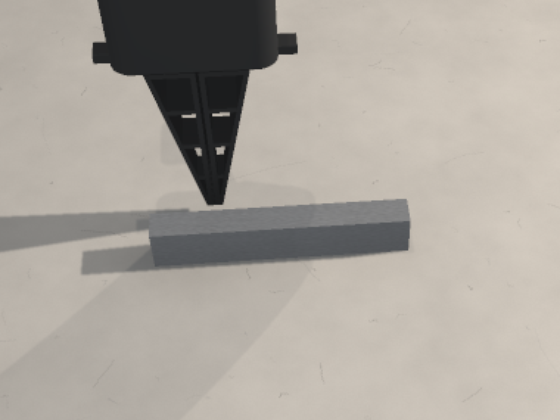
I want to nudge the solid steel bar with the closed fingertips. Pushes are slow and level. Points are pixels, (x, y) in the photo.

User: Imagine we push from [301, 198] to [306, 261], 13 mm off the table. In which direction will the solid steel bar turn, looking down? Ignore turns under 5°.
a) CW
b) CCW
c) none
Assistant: a
